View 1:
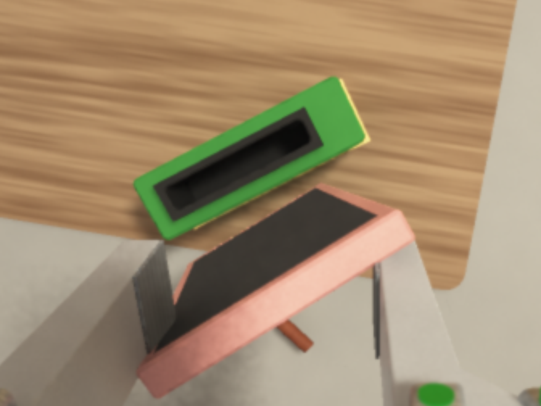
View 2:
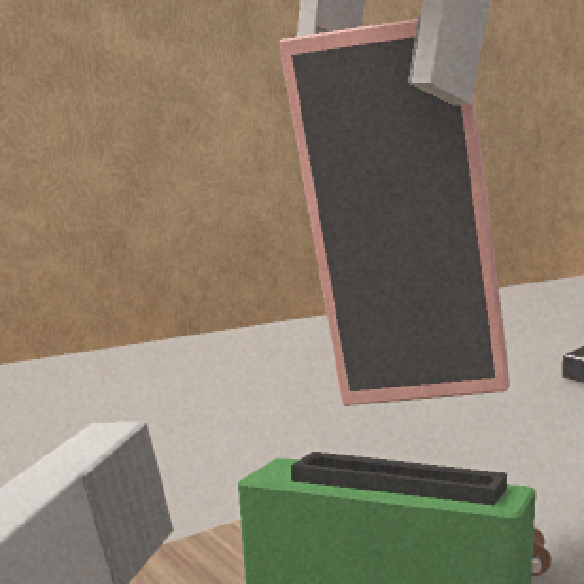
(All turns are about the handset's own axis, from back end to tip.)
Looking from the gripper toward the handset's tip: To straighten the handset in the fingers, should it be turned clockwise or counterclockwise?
Clockwise
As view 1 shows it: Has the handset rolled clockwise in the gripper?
No
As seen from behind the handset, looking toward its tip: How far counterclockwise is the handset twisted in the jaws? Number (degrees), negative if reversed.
29.6
